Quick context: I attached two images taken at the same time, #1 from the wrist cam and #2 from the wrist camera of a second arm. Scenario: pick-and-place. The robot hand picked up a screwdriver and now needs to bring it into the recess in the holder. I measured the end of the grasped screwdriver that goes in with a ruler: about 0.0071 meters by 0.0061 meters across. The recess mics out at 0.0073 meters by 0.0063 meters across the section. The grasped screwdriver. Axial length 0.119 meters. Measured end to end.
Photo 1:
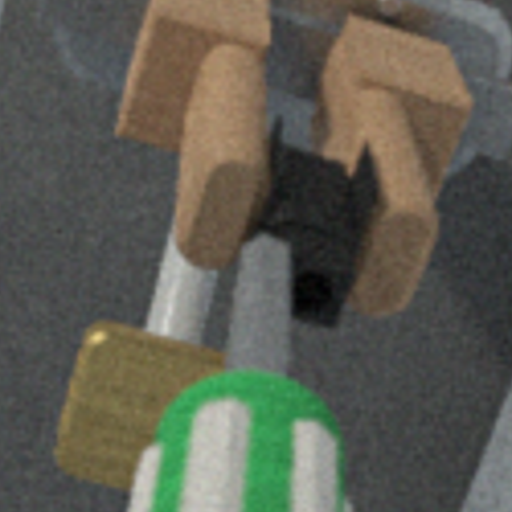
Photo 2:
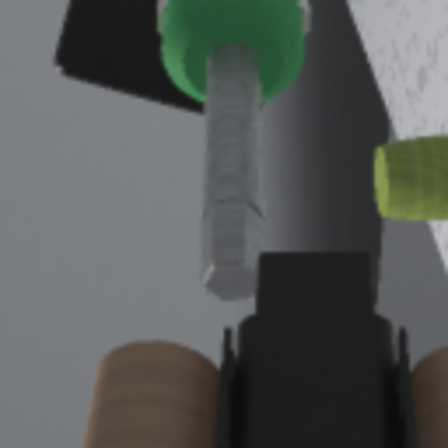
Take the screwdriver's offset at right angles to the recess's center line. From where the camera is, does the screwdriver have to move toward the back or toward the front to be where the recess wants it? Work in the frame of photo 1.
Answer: back
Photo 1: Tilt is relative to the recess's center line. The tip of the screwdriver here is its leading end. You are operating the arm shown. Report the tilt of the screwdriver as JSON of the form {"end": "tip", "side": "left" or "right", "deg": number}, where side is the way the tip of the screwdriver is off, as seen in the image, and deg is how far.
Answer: {"end": "tip", "side": "right", "deg": 3}
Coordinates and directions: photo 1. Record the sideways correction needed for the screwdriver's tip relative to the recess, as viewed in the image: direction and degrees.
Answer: Left, 3°
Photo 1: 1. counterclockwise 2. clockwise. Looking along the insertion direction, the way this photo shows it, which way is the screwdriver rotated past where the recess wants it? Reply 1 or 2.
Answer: 2
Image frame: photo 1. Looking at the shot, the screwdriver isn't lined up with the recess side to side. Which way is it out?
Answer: Left
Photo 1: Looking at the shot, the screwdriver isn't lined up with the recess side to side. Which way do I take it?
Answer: Right
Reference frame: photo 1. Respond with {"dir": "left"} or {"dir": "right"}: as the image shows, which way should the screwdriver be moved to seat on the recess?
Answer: {"dir": "right"}
